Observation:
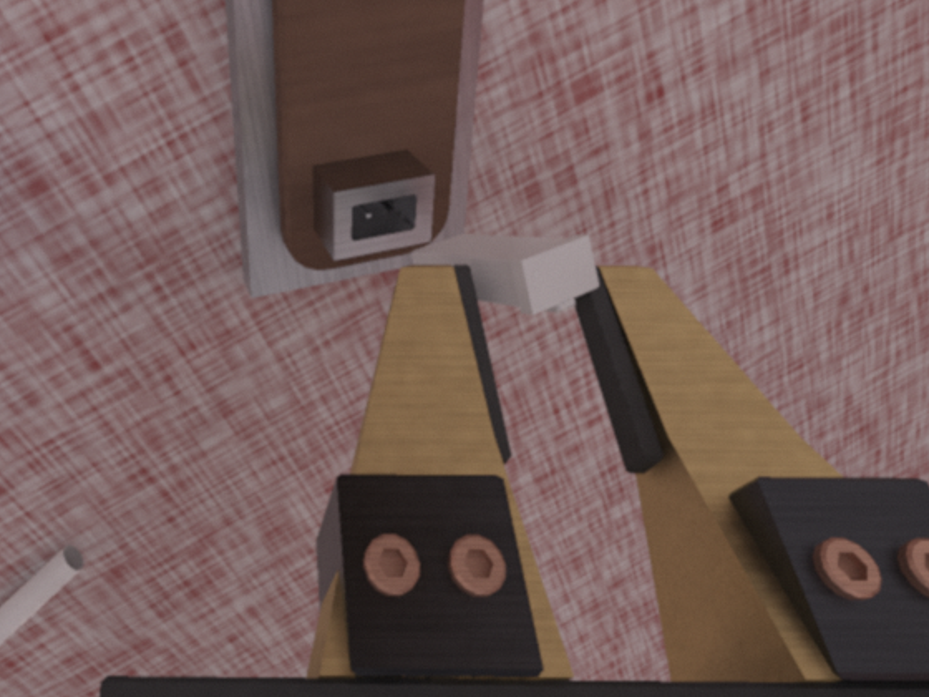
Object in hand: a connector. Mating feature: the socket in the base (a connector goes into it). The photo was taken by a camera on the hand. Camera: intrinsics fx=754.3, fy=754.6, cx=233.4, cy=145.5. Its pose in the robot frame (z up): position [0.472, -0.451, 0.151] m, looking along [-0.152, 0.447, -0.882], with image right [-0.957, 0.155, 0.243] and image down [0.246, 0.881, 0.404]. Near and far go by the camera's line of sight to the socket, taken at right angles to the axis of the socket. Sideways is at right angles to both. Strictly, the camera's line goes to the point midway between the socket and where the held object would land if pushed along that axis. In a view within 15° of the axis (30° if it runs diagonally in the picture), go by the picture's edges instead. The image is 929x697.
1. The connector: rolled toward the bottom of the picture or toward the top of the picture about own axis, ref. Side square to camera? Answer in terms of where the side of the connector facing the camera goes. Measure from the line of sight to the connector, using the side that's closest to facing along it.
down
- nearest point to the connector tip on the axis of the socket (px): (409, 247)

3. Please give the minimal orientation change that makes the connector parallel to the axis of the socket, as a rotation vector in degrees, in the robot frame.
[-24, 18, 0]

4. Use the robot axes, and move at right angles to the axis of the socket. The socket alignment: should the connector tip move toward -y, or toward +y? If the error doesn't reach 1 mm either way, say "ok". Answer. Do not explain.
-y

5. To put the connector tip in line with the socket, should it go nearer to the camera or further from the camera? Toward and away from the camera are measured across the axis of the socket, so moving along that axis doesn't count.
nearer

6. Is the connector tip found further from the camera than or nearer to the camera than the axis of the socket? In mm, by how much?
further, 6.7 mm

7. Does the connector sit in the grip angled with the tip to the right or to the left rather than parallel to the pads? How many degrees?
left, 26 degrees

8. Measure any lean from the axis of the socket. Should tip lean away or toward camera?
toward

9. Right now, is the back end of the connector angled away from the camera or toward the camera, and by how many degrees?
Toward the camera, 12 degrees
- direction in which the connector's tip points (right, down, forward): [-0.44, 0.07, 0.90]
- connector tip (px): (441, 262)
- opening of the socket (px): (384, 217)

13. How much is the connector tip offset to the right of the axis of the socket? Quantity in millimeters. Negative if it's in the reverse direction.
2.2
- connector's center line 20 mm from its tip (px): (541, 272)

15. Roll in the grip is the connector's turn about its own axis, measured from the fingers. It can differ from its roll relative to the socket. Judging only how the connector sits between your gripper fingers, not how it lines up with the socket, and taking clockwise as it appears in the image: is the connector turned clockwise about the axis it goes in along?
No
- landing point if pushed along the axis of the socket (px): (414, 232)
